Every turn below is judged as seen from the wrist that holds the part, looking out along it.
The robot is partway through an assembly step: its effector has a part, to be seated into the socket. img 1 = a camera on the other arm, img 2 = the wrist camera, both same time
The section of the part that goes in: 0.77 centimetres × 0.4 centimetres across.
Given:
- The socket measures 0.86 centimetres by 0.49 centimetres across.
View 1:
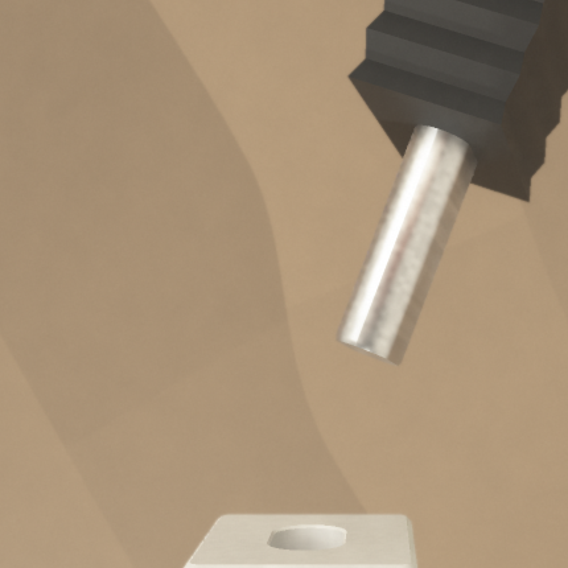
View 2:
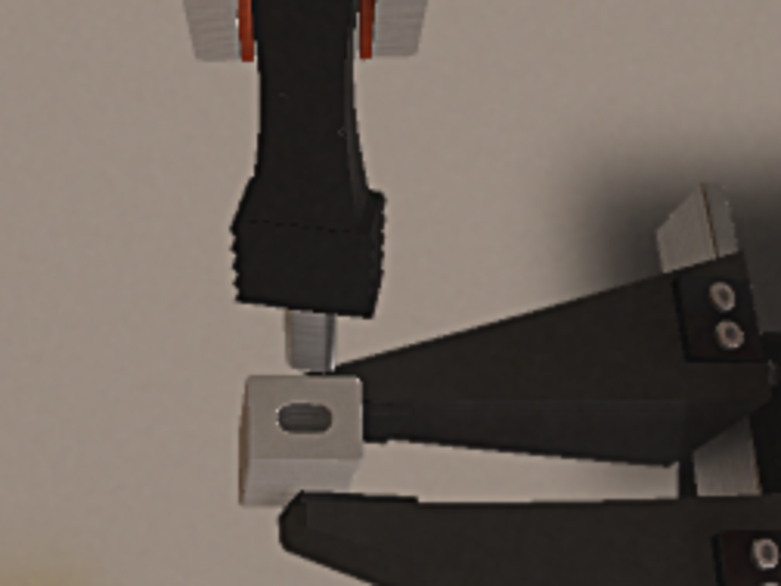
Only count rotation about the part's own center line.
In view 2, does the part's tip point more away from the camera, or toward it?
away
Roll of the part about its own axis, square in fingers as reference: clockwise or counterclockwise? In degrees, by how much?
clockwise, 12.3°
